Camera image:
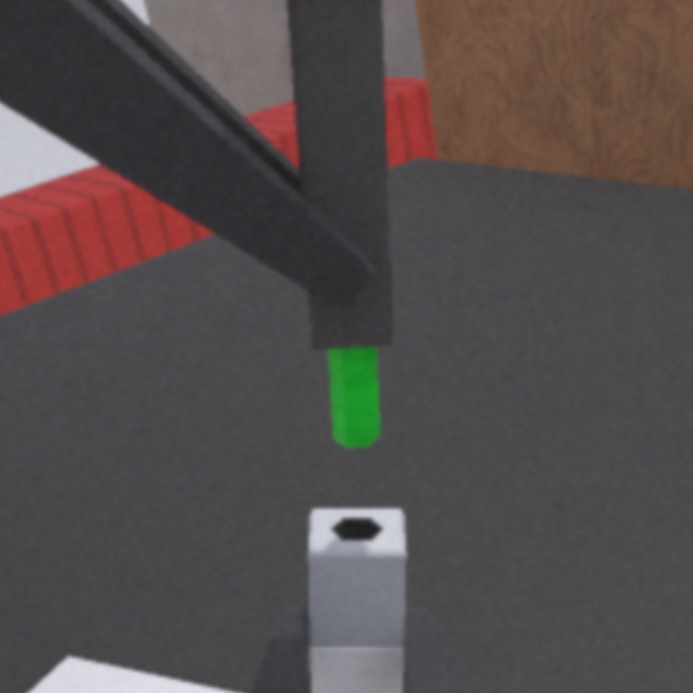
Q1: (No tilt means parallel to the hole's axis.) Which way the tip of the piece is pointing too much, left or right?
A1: It points too much to the right.
